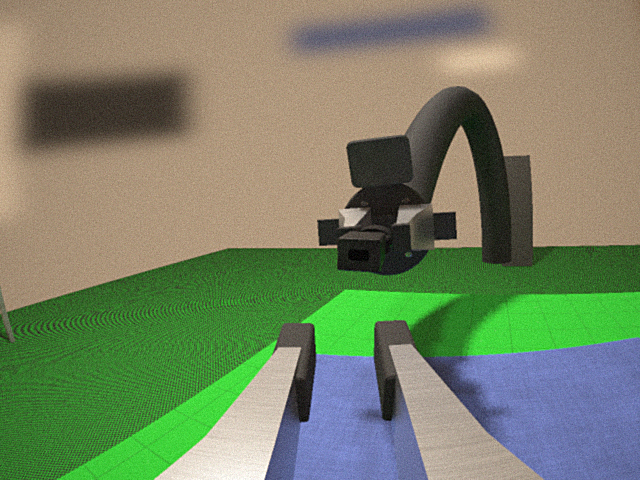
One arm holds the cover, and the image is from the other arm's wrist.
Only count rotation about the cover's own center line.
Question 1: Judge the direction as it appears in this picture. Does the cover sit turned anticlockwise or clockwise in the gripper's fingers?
clockwise
